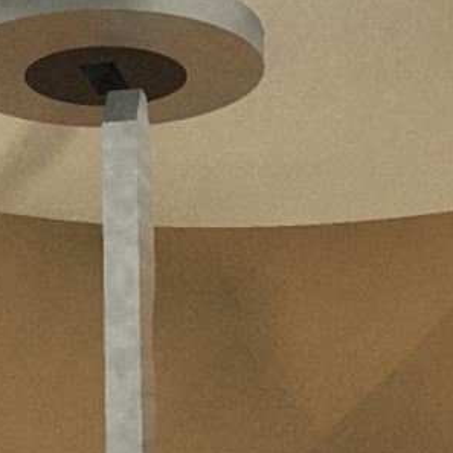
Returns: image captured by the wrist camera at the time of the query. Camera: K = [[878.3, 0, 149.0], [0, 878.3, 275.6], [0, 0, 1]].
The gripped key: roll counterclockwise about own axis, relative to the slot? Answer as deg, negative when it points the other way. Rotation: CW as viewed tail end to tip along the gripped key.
0
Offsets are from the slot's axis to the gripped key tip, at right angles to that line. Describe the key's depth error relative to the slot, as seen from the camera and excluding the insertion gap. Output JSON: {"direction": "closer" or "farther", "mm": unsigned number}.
{"direction": "closer", "mm": 3.0}
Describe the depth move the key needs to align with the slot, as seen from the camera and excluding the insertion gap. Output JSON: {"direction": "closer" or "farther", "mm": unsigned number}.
{"direction": "farther", "mm": 3.0}
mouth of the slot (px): (106, 78)
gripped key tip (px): (127, 94)
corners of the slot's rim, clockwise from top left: (77, 64), (113, 60), (132, 91), (99, 94)
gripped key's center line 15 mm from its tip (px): (131, 303)
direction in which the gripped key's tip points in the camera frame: [-0.02, -0.99, 0.14]
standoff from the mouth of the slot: 2.3 mm
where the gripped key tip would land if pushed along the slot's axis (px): (127, 63)
